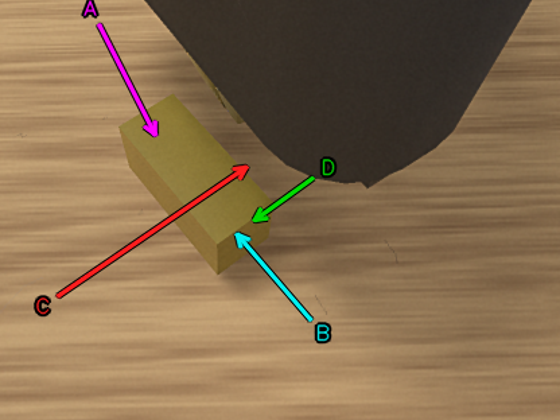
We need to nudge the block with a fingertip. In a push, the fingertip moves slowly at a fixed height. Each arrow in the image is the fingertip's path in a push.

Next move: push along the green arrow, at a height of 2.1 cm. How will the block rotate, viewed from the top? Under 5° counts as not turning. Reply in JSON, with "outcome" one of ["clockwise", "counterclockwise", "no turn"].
{"outcome": "clockwise"}
